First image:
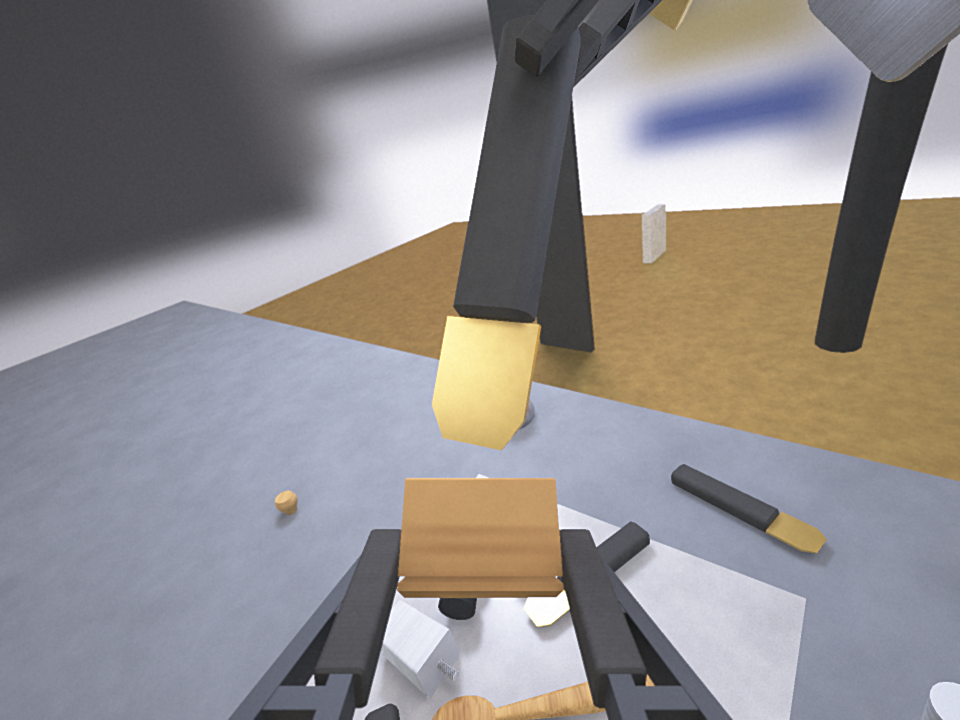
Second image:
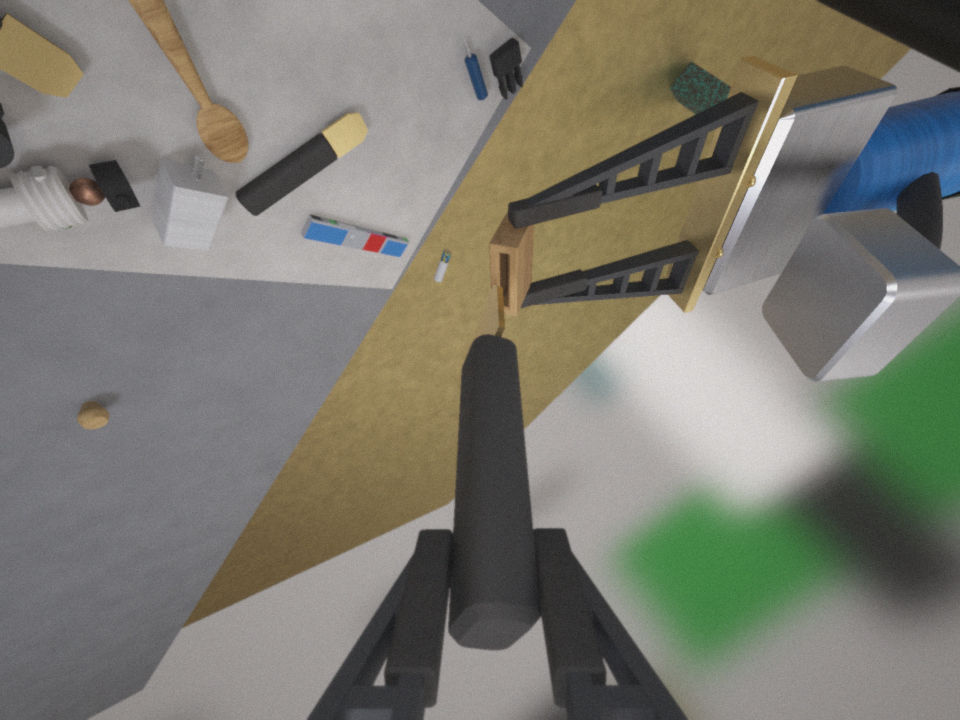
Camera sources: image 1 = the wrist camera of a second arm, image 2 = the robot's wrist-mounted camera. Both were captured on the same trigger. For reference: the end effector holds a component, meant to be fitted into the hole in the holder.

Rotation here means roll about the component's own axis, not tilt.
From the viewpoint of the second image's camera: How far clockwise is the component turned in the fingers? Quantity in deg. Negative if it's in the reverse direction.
20
